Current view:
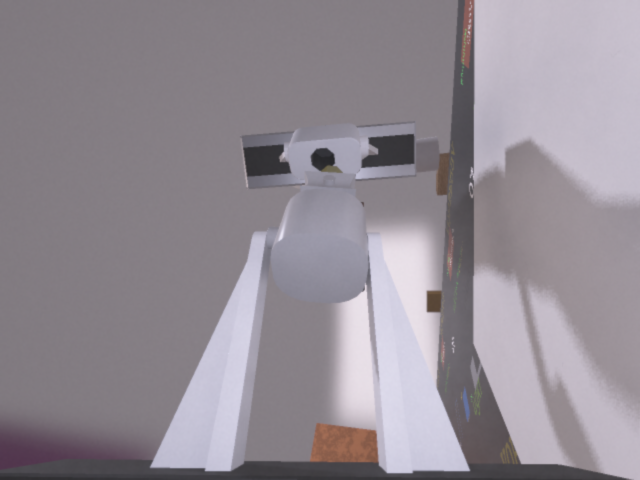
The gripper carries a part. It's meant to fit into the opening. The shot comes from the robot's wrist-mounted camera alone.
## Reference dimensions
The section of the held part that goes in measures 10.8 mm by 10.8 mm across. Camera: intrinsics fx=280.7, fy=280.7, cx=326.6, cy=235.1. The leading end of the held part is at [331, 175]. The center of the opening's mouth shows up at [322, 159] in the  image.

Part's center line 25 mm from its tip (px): [328, 204]
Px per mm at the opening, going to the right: 1.9
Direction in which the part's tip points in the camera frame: [0.08, -0.65, 0.76]
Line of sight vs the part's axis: 28°
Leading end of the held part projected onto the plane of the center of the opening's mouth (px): [332, 163]
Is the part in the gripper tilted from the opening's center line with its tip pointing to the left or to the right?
Right
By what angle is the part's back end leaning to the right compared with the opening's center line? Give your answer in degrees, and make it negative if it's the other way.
-2
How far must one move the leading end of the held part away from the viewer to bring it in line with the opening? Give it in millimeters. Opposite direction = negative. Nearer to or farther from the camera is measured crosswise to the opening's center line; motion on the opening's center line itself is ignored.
-1.7
